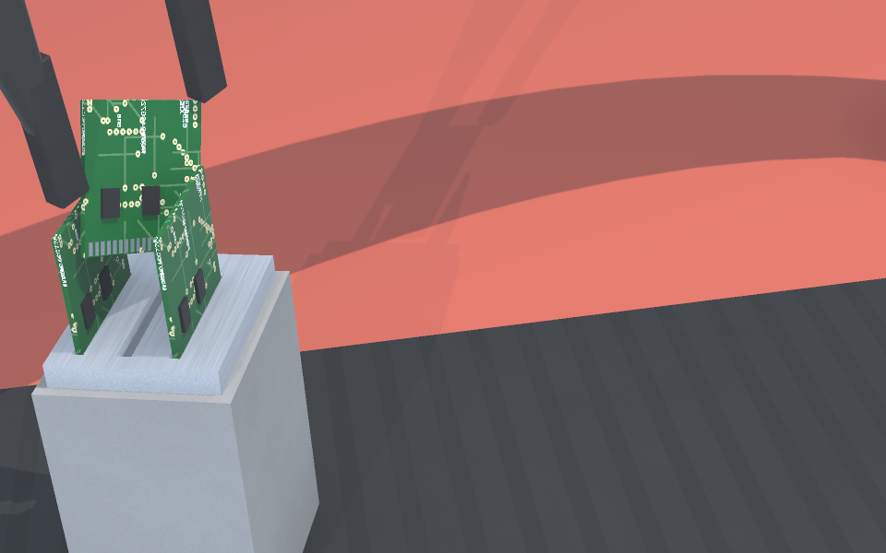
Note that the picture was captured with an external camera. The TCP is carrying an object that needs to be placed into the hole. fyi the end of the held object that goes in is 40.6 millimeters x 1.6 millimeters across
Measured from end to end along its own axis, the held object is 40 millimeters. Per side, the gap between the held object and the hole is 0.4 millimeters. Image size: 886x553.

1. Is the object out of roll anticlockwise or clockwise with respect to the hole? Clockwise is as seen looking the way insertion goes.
clockwise
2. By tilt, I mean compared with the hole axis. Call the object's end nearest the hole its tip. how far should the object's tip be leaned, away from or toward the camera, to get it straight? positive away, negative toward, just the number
+22.5°
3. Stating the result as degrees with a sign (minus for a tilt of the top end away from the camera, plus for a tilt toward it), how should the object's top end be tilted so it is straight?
+22.5°
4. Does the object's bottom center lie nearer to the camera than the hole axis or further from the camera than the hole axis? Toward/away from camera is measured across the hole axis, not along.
further
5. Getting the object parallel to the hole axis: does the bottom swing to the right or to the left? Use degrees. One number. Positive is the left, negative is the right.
-10.3
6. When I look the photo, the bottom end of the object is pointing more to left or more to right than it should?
left
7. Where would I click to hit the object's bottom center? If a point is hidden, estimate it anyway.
(142, 252)
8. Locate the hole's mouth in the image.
(150, 312)
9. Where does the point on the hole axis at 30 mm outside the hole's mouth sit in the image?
(132, 216)
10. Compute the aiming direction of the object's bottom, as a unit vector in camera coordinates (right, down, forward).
[-0.03, 0.99, 0.13]
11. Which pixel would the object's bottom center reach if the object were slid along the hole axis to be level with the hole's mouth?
(152, 307)
